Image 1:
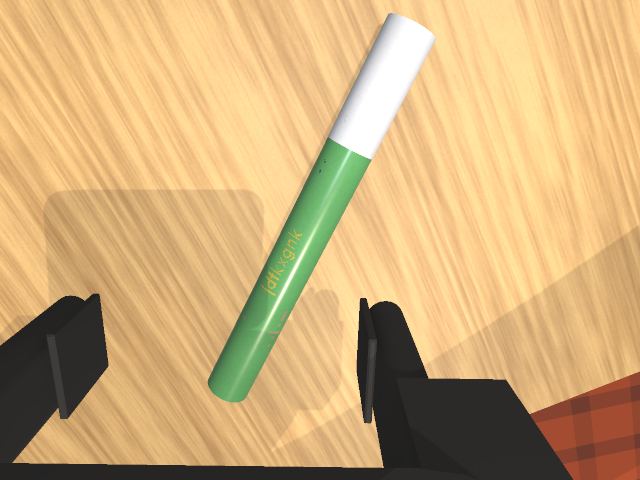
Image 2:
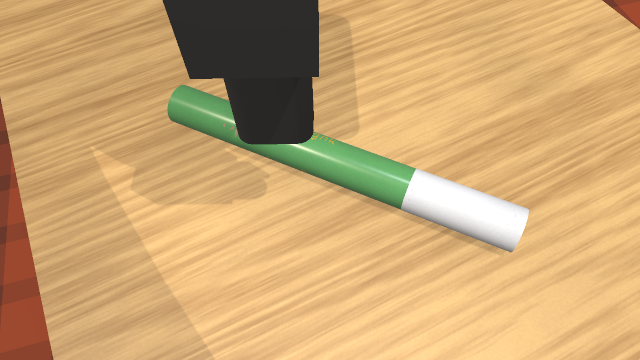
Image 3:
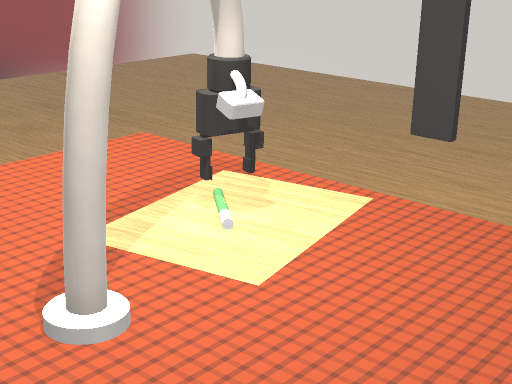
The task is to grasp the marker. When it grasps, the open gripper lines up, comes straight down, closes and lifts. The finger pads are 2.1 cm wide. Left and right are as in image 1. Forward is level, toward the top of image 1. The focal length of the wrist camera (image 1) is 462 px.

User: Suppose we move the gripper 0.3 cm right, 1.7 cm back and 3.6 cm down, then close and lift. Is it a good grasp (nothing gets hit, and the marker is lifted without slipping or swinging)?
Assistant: No.

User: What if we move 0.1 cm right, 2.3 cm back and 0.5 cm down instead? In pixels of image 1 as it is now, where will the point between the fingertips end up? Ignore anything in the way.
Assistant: (243, 394)

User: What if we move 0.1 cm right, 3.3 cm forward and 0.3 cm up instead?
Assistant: (228, 211)

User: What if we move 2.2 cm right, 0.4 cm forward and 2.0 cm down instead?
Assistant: (317, 287)

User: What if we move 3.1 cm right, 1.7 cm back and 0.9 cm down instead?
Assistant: (348, 367)
